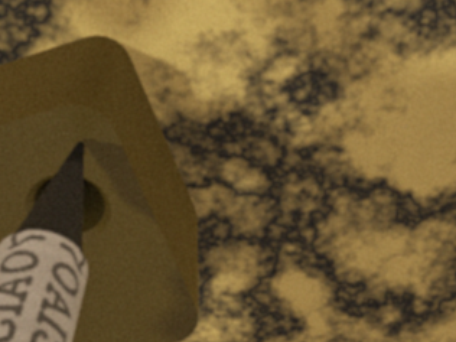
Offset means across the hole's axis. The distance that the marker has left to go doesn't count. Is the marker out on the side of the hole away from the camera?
No

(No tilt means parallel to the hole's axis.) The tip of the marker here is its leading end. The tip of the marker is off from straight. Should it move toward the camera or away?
away

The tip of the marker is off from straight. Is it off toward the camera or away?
toward
